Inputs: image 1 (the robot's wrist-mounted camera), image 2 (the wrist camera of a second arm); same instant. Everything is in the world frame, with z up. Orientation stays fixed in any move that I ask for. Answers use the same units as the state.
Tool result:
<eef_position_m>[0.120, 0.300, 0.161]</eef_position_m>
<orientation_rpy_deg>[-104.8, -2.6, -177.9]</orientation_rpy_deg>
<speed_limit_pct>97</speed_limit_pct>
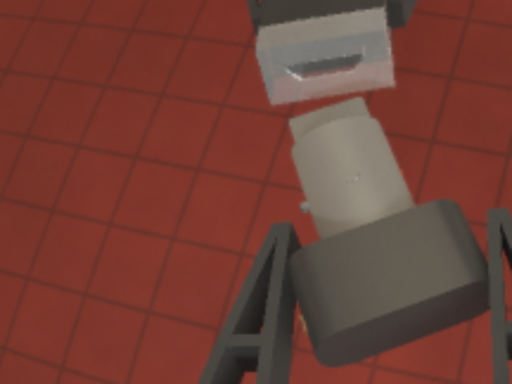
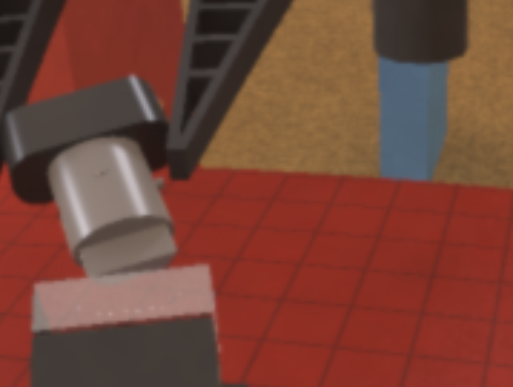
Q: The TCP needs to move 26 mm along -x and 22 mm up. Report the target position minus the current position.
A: [-0.026, 0.000, 0.022]
